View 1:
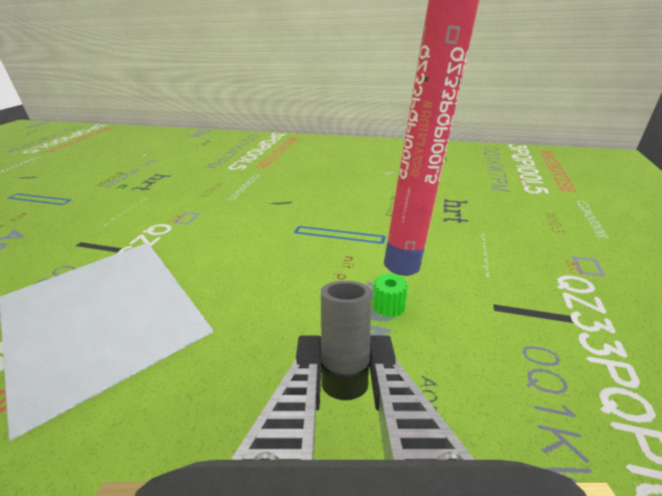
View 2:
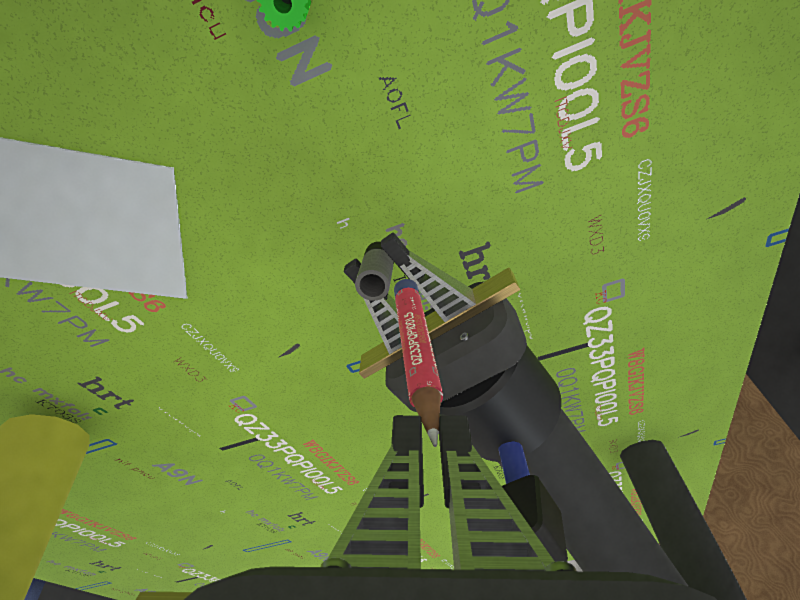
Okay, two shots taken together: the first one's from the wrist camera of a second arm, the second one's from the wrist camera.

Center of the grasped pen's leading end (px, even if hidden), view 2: (405,288)
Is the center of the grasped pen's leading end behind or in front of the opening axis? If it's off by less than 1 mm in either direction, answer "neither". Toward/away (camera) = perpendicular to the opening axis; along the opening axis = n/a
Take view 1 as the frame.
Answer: In front
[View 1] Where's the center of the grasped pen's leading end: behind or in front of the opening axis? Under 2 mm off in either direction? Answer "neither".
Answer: In front
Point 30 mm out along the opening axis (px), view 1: (347,199)
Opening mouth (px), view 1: (346,290)
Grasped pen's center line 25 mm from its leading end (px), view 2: (411,319)
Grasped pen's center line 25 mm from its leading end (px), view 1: (416,187)
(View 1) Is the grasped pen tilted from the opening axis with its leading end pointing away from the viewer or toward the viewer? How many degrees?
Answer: 6.3° away
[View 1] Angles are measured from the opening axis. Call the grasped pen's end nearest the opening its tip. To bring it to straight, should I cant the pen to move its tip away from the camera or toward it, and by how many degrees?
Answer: Tip toward the camera, 6.3°
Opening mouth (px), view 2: (372,285)
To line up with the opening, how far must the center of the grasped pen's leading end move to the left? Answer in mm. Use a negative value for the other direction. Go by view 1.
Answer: 16.6
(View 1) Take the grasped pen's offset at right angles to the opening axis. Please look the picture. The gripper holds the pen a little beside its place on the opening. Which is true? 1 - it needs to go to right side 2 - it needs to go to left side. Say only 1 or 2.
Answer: 2
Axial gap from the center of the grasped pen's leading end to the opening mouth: 10.3 mm
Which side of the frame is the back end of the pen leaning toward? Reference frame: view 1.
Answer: Right
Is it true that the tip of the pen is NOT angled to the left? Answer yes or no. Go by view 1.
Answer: no
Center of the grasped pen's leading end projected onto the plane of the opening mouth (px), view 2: (406,278)
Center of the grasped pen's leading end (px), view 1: (401,268)
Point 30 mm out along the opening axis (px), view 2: (363,318)
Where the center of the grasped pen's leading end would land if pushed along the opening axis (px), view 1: (399,299)
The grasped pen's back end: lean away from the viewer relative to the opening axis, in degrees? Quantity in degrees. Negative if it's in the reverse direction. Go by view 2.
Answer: 1.0
